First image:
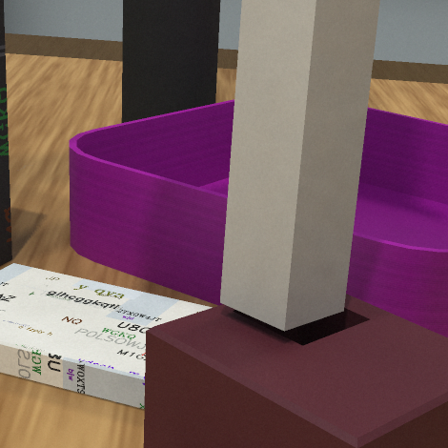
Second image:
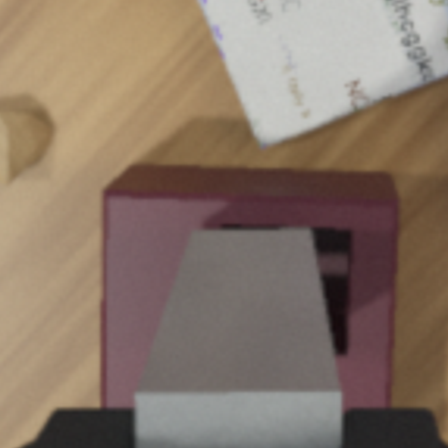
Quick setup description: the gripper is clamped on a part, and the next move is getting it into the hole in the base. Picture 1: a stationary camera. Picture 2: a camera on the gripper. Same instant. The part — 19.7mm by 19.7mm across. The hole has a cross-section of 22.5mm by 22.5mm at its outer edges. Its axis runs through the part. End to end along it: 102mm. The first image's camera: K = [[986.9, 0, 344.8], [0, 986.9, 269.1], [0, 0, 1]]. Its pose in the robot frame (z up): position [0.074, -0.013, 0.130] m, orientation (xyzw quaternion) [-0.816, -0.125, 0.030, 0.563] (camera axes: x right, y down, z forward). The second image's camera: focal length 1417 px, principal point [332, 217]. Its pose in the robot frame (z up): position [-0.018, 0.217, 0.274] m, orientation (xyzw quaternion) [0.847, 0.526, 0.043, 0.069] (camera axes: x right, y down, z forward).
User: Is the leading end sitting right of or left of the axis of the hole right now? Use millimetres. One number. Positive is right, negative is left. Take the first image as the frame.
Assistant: -4.5

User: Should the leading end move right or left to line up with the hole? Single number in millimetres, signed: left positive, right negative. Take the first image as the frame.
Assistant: -4.5

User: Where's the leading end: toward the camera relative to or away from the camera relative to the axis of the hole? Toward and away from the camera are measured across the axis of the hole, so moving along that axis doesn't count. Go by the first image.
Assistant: toward

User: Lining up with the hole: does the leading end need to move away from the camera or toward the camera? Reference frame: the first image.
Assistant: away

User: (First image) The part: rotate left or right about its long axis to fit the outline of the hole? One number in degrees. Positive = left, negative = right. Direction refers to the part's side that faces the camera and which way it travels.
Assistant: 2

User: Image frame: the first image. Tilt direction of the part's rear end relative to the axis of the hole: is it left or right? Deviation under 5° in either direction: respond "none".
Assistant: none

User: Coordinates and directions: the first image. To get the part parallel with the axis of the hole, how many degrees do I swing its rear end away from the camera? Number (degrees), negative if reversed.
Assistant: -2

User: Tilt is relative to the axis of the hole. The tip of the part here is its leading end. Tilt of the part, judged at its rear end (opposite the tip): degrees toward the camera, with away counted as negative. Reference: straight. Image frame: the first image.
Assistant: -2°
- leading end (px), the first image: [282, 306]
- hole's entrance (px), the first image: [301, 315]
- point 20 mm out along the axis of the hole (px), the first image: [308, 232]
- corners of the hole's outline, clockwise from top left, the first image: [232, 310], [300, 288], [370, 319], [302, 345]
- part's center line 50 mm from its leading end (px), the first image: [303, 83]
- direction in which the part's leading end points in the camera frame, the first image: [-0.11, 0.94, 0.32]
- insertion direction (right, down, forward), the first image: [-0.09, 0.93, 0.36]
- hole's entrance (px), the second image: [284, 290]
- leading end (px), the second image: [252, 287]
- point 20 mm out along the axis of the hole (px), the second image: [280, 317]
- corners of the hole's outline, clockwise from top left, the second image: [220, 224], [352, 228], [348, 356], [217, 352]
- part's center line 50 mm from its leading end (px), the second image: [247, 359]
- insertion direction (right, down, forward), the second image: [0.00, -0.16, 0.99]
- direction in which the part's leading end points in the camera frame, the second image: [-0.04, -0.15, 0.99]
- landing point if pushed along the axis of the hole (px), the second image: [253, 283]
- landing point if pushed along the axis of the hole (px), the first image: [281, 319]

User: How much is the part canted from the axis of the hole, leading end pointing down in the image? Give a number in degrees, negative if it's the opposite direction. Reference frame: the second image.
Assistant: 1
